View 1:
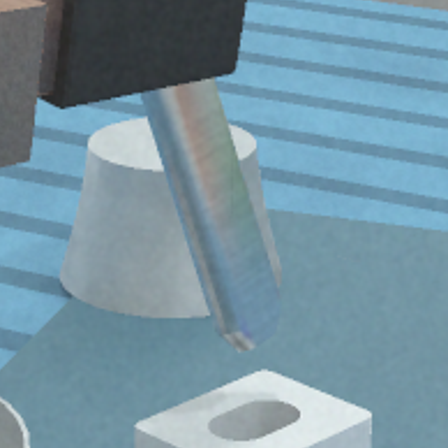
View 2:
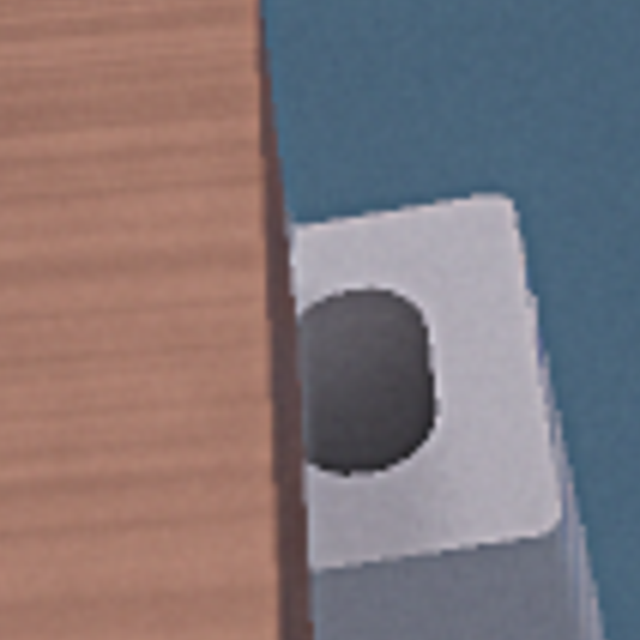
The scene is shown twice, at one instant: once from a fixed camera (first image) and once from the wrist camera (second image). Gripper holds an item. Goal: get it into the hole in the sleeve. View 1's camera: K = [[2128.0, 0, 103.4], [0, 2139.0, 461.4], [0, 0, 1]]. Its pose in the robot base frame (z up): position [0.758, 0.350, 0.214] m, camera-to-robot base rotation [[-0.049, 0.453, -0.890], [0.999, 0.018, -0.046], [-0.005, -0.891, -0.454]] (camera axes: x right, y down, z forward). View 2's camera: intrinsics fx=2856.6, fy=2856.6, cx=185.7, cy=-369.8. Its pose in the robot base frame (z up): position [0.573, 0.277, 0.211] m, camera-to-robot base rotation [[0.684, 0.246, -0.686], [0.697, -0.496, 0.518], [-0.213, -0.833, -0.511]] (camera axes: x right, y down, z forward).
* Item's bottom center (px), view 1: [256, 340]
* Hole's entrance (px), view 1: [254, 420]
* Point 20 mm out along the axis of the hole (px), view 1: [258, 298]
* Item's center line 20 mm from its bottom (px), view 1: [218, 219]
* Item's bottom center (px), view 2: [265, 224]
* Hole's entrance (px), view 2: [358, 378]
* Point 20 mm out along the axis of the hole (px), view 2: [300, 152]
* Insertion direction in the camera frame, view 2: [0.21, 0.83, 0.51]
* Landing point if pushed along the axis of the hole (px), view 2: [297, 340]
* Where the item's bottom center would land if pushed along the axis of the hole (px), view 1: [254, 403]
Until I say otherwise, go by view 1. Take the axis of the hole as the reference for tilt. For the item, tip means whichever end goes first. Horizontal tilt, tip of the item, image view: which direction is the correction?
Left
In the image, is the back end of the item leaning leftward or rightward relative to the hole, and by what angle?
Leftward, 18°
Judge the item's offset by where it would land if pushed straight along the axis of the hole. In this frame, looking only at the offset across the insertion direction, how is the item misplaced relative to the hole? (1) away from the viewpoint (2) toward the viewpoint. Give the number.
1
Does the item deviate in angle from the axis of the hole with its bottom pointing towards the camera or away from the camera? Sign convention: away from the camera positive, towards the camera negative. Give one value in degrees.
-4
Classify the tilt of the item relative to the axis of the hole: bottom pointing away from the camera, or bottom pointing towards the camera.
Towards
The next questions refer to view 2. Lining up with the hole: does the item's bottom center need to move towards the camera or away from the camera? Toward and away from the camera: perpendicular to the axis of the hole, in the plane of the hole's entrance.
Towards
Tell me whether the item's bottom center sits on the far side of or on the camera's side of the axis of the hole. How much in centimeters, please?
0.47 cm to the far side
